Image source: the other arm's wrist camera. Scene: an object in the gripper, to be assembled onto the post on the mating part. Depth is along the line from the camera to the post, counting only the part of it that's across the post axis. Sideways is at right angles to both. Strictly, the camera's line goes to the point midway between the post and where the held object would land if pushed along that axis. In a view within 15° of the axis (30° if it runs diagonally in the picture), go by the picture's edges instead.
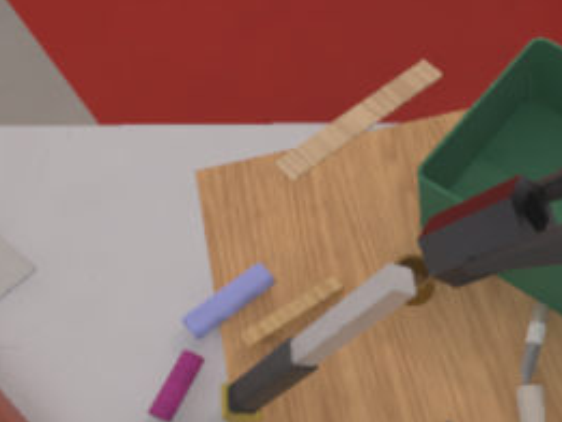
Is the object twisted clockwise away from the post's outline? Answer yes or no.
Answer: Yes

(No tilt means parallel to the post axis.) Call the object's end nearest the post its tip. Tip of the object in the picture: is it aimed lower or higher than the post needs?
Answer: higher

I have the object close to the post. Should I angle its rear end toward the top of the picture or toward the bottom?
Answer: Top

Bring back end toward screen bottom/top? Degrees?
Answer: Toward screen top, 11.1°

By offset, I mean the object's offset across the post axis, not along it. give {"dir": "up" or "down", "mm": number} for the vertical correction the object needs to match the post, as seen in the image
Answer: {"dir": "up", "mm": 1.3}

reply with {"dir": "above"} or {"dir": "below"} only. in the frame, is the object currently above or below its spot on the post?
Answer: {"dir": "below"}
